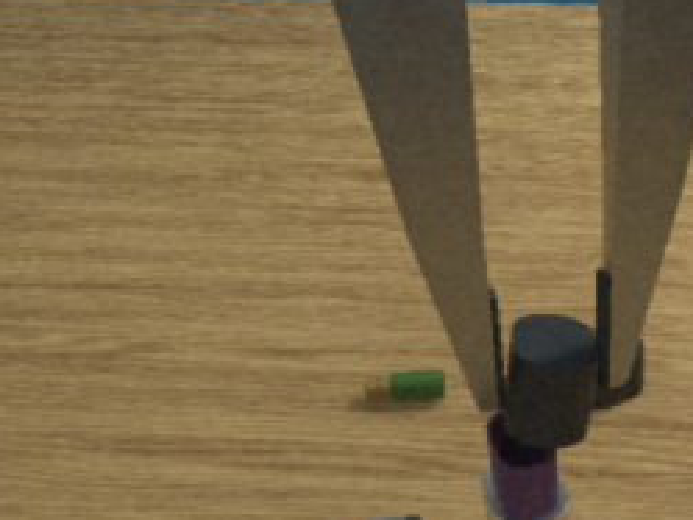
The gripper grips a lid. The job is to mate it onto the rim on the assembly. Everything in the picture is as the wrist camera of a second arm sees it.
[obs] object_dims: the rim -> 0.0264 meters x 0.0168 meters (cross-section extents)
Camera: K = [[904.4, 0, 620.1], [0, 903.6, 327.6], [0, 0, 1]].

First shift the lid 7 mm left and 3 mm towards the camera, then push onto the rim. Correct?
Not yet. Tilt the lid's top 10 degrees left and 11 degrees towards the camera, pivoting on its lower end. Twist it 13 degrees counterclockwise, as seen from its top. Then make that move, and push it straight on.

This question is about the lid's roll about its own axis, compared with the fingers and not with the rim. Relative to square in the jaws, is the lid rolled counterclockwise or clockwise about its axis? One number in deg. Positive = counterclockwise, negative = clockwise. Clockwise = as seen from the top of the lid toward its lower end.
-10

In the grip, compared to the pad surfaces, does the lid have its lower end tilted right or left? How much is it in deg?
12 degrees left

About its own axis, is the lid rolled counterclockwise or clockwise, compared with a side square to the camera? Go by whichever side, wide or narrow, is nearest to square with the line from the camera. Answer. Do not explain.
counterclockwise
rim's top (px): (520,437)
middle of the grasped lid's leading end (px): (544,416)
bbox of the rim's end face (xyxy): [486, 406, 555, 471]
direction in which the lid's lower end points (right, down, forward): [-0.15, 0.90, 0.41]
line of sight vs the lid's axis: 59 degrees
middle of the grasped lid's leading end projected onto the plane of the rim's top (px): (545,427)
